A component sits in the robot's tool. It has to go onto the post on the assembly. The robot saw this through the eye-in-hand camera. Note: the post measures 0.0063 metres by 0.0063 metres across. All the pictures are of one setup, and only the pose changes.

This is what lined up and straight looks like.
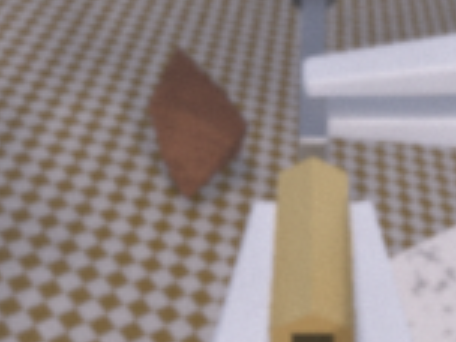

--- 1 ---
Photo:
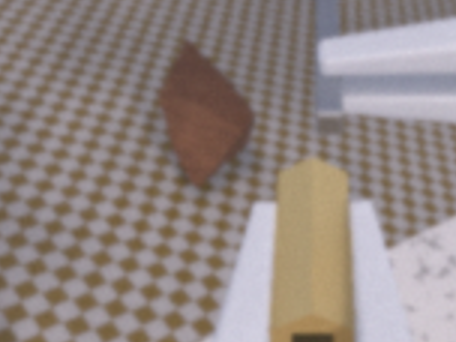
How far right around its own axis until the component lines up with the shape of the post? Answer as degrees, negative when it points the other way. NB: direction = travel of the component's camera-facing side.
0

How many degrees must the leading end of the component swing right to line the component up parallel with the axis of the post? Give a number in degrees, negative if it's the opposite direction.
0

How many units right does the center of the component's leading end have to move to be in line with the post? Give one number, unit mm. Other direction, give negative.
4

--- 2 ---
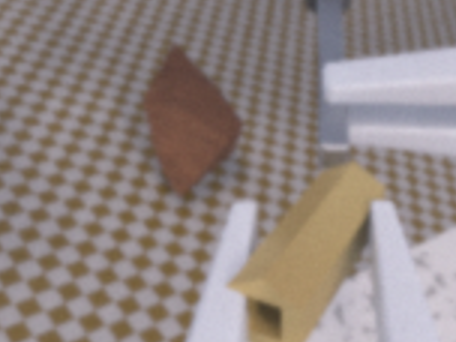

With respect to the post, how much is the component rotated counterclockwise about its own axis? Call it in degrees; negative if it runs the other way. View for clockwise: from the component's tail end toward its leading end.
2

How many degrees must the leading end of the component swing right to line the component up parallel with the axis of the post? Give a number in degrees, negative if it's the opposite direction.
-23

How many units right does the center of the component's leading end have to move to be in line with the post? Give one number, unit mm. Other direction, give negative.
-3

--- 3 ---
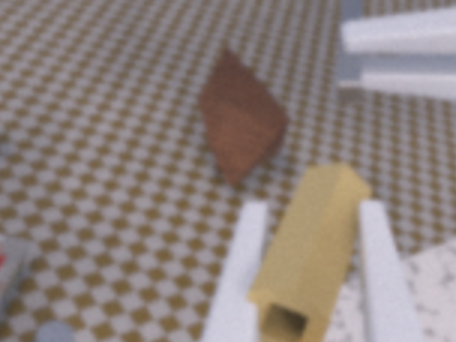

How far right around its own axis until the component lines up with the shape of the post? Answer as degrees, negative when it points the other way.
-15

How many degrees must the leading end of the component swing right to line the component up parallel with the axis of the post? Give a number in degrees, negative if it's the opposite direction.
-10

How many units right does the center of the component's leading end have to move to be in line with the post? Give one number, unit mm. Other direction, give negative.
2

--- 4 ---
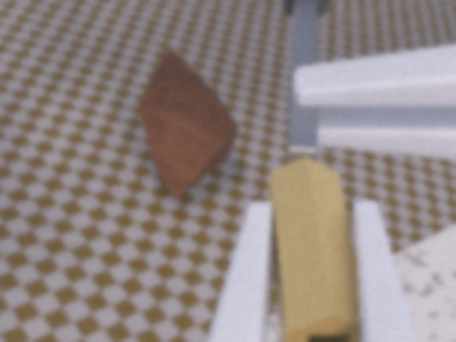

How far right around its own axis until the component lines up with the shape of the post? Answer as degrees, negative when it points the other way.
-5

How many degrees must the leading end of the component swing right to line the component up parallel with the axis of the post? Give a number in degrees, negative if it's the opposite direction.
7

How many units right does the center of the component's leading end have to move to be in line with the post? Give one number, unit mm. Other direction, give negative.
0
